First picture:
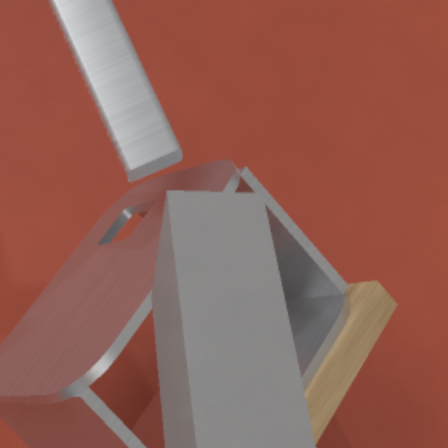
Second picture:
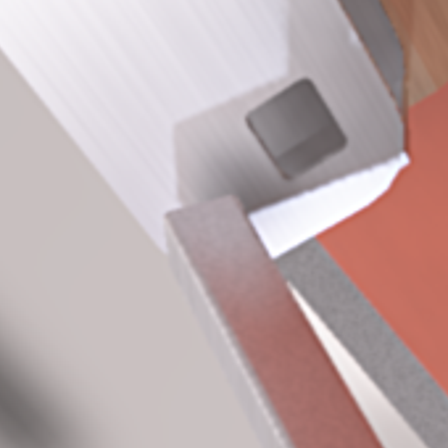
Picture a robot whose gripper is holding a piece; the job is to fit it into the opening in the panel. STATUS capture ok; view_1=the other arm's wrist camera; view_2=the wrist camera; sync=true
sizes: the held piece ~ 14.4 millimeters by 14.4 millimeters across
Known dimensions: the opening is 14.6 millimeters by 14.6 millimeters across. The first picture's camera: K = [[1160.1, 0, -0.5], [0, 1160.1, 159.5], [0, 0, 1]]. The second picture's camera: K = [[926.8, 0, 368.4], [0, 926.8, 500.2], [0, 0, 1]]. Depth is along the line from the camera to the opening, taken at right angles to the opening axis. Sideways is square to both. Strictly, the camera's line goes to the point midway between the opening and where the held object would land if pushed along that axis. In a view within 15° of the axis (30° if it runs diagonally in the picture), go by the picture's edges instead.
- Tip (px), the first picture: [155, 166]
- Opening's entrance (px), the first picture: [126, 222]
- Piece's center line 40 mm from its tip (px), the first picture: [90, 25]
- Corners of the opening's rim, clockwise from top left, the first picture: [125, 207], [157, 199], [127, 239], [96, 245]
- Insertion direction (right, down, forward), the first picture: [0.66, 0.72, 0.21]
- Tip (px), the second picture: [203, 233]
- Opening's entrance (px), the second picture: [296, 131]
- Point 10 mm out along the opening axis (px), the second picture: [291, 151]
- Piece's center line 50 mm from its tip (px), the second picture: [314, 437]
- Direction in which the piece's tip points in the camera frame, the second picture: [-0.44, -0.78, 0.44]
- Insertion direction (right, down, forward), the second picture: [0.03, -0.65, 0.76]
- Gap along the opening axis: 12 mm
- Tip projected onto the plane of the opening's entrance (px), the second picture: [213, 207]
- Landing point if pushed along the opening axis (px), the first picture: [185, 200]
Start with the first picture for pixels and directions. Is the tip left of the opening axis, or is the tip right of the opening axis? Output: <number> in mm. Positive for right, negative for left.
15
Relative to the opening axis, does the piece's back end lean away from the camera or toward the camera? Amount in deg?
Away, 29 degrees
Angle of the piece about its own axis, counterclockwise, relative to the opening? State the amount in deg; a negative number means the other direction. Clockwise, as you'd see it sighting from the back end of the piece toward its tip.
-32
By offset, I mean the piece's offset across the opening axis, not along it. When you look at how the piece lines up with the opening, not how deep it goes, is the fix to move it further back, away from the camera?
Yes
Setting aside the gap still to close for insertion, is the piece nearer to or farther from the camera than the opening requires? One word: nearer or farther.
nearer
